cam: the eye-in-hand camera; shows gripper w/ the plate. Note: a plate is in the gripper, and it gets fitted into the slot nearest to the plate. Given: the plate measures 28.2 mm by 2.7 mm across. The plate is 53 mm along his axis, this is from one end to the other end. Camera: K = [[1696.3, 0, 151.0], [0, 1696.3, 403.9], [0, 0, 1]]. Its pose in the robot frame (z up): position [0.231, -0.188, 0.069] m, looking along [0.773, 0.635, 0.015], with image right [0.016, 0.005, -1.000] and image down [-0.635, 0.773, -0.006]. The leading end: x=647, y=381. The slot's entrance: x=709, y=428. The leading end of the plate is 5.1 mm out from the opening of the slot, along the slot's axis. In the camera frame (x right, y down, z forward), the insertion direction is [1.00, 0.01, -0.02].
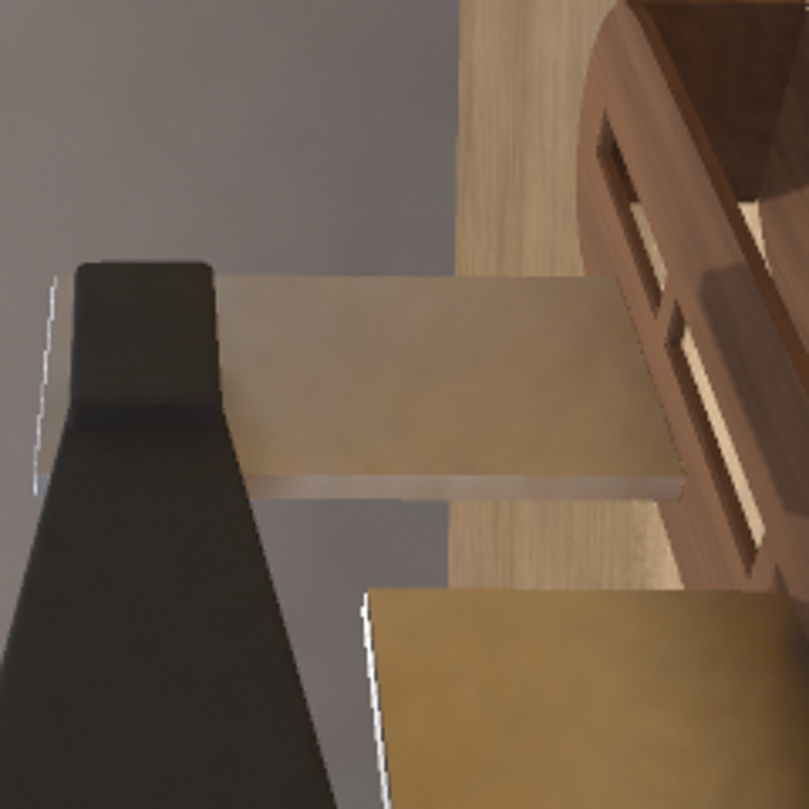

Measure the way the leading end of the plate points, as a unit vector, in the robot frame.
[0.00, 0.00, -1.00]
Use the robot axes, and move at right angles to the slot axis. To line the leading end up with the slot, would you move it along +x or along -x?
-x
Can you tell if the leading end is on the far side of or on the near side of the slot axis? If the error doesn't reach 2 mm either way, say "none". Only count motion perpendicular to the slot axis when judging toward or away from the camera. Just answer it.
none
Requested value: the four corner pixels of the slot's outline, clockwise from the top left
x=676, y=302, x=762, y=529, x=748, y=573, x=666, y=344
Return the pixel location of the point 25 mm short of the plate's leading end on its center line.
x=361, y=380
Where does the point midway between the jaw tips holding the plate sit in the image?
x=145, y=354
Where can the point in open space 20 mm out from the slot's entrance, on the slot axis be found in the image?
x=478, y=427
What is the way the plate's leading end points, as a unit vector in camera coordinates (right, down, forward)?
[1.00, 0.01, -0.02]
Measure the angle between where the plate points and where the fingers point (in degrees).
91
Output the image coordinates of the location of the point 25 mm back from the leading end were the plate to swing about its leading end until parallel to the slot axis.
x=361, y=380
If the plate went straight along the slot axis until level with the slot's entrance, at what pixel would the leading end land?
x=706, y=382
